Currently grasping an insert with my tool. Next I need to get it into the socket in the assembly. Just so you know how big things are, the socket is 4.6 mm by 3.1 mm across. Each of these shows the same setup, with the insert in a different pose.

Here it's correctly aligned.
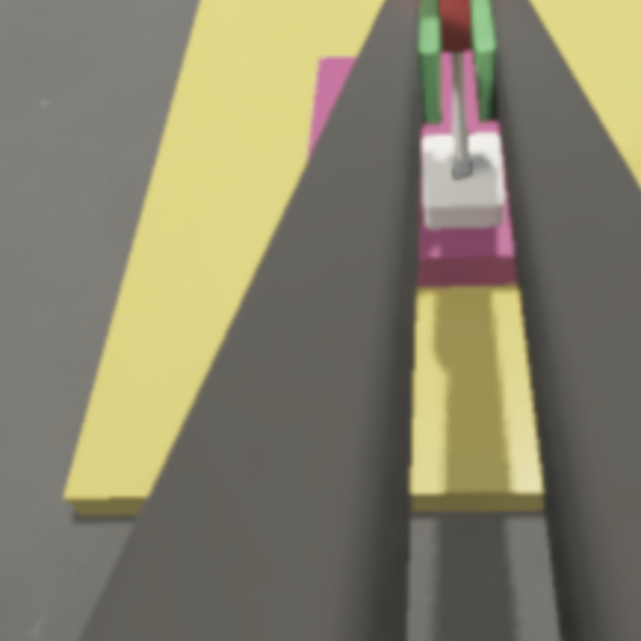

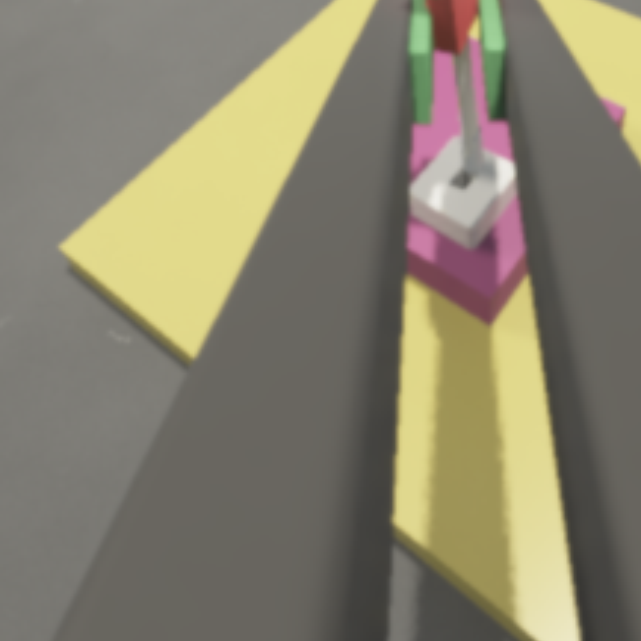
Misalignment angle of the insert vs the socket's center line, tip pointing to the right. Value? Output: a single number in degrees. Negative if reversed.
2.7
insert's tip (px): (474, 163)
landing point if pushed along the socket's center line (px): (474, 166)

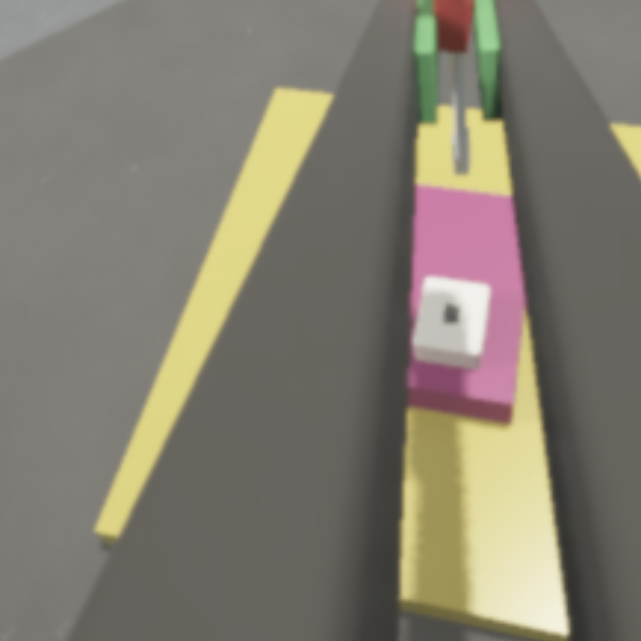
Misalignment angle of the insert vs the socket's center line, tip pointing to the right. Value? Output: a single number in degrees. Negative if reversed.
0.0
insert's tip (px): (462, 167)
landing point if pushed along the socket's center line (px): (467, 293)

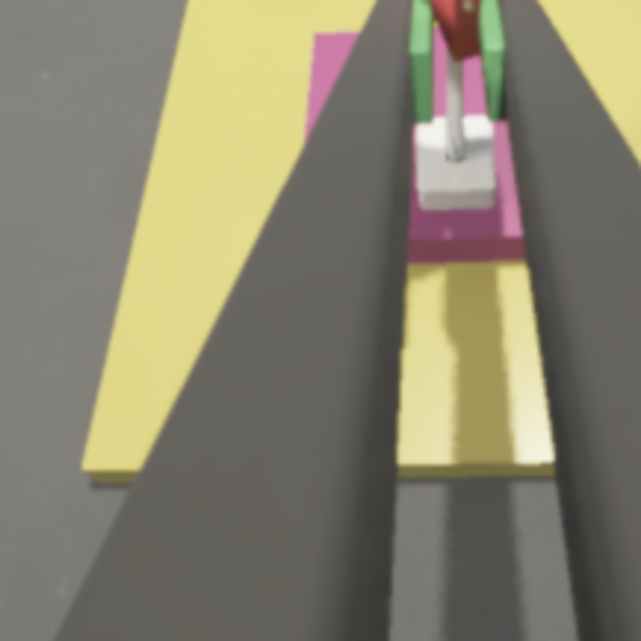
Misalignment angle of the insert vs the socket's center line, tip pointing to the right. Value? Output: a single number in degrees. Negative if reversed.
-1.9
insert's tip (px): (455, 151)
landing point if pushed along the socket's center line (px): (455, 151)

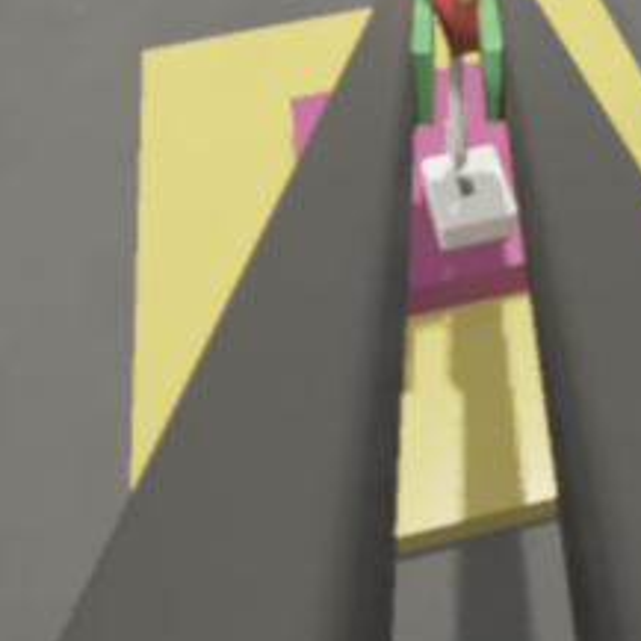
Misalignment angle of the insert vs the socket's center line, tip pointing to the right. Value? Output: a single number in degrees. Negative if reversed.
-0.9
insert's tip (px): (458, 160)
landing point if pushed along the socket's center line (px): (458, 173)
